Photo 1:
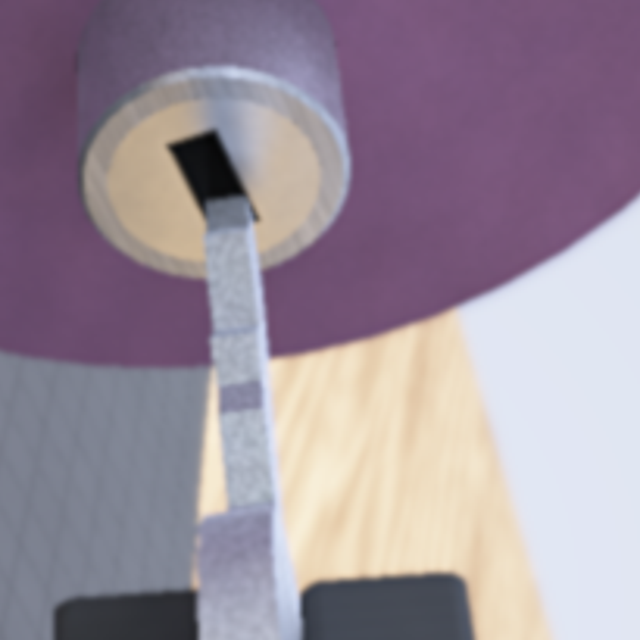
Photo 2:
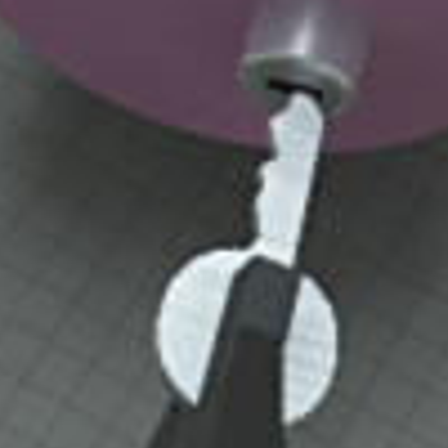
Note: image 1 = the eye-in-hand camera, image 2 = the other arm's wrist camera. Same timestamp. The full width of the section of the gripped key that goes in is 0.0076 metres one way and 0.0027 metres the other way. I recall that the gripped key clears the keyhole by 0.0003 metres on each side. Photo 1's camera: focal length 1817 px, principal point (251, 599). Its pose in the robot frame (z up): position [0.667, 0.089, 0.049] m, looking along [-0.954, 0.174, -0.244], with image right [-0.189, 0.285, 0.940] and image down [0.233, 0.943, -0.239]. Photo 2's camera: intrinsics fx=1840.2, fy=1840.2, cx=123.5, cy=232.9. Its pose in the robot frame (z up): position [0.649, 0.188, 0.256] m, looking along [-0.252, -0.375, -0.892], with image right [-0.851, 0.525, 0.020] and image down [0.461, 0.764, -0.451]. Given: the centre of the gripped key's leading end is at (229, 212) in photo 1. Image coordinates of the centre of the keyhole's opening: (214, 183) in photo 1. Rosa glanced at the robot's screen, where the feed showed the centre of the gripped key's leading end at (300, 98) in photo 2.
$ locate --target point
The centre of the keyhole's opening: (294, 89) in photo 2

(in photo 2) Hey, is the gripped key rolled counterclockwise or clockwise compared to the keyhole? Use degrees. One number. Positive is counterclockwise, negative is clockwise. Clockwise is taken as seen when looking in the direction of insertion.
-12
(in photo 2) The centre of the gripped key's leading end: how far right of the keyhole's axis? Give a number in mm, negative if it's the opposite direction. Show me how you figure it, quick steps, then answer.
Tip at (300, 98), keyhole at (294, 89)
Gap along the axis ≈ 1.7 mm
Pushed straight in, it lands at (302, 89)
Its miss has a component of 8.0 px right
Scale that way ≈ 6.82 px/mm
Offset = 8.0 / 6.82 = 1.2 mm
Final answer: +1.2
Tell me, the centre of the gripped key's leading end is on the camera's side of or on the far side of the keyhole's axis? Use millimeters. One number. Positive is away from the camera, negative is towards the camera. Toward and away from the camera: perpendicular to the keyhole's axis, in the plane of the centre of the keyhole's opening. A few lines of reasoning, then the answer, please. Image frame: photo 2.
Photo 2: tip at (300, 98), keyhole at (294, 89)
Photo 1: tip at (229, 212), keyhole at (214, 183)
Let g be the gap along the axis, d the offset away from photo 2's camera, and s the offset to the right in photo 2
s ≈ 1.2 mm
In photo 2 it looks 1.2 mm out along the axis: 0.85 g + 0.53 d = 1.2
In photo 1 it looks 0.8 mm across the axis (right is positive): -0.96 d + 0.27 s = 0.8
Solving: g = 1.7 mm, d = -0.5 mm
Final answer: -0.5
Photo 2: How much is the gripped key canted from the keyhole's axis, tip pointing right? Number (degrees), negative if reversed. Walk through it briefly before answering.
Tip at (300, 98)
20 mm back along its center line: (273, 216)
If it were straight, that would be at (268, 215)
The difference has a component of 5.3 px right
At about 7.08 px/mm, that's 5.3 / 7.08 = 0.7 mm
Its tail end leans asin(0.7 / 20) = 2° that way, so its tip points left
Final answer: -2
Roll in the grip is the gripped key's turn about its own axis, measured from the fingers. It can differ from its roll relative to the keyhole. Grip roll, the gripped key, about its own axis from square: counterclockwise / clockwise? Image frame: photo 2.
counterclockwise
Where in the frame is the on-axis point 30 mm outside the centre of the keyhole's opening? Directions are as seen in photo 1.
(238, 556)
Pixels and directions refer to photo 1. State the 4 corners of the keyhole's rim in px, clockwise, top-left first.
(165, 143), (216, 127), (261, 220), (212, 235)
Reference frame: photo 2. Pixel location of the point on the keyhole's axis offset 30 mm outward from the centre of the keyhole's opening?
(245, 265)
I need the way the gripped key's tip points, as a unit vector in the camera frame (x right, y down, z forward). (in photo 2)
[0.23, -0.87, 0.44]
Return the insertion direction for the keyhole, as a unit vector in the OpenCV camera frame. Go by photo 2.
[0.27, -0.86, 0.44]
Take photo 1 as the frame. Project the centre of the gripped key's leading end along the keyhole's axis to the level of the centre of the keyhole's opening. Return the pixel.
(227, 194)
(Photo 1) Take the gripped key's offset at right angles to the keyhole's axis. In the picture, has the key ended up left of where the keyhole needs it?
No
